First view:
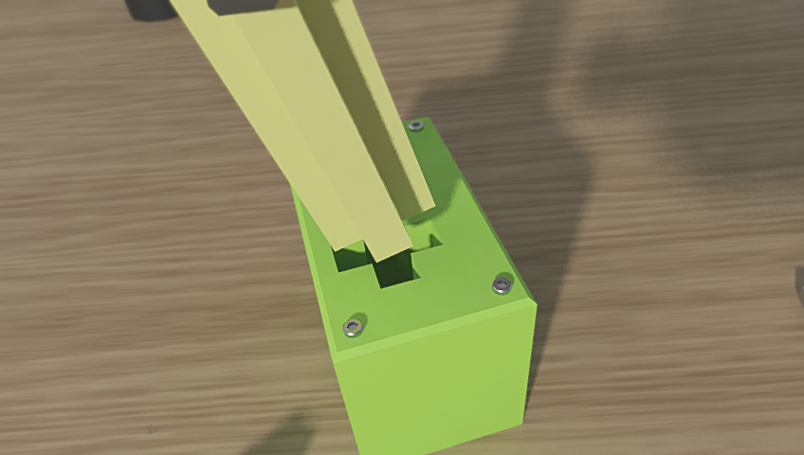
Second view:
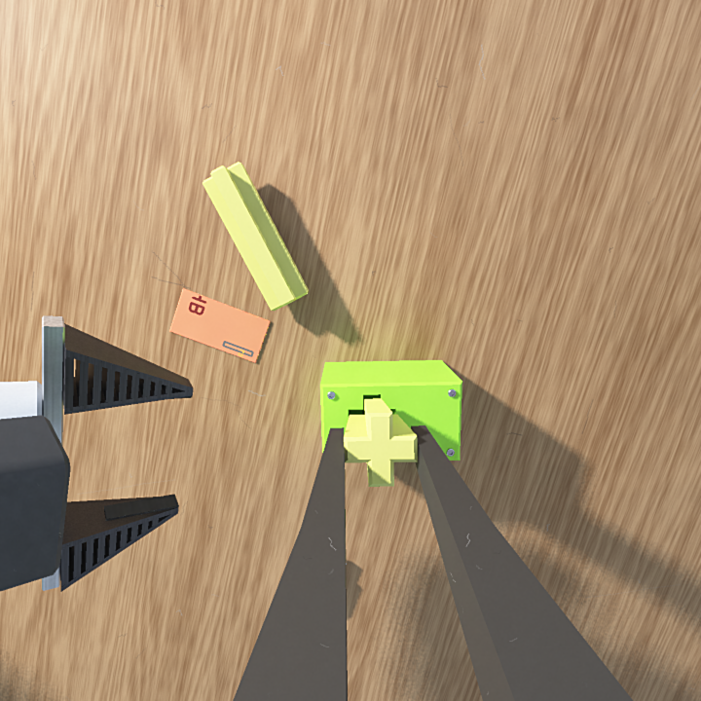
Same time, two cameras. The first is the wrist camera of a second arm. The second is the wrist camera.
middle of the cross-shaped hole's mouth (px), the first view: [386, 244]
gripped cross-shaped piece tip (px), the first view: [381, 219]
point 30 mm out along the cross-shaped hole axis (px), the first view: [370, 137]
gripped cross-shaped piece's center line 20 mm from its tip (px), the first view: [348, 155]
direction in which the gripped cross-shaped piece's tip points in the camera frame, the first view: [0.30, 0.61, 0.73]
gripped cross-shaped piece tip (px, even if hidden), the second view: [373, 422]
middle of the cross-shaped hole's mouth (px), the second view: [372, 417]
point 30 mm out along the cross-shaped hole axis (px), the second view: [375, 440]
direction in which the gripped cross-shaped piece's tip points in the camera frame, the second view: [0.02, 0.05, 1.00]
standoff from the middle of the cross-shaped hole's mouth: 7.9 mm
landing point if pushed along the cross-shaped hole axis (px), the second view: [372, 417]
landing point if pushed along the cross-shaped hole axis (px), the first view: [385, 244]
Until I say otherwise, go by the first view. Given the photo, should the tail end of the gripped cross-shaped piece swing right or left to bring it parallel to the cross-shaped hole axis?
right
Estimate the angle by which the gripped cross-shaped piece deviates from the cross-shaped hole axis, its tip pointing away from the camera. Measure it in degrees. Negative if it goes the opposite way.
3.6
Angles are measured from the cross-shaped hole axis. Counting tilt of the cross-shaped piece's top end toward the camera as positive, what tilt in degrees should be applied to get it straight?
-3.6°
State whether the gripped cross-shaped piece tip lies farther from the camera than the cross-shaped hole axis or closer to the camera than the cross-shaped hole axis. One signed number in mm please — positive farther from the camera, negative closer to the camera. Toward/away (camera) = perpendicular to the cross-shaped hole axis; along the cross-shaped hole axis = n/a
0.2
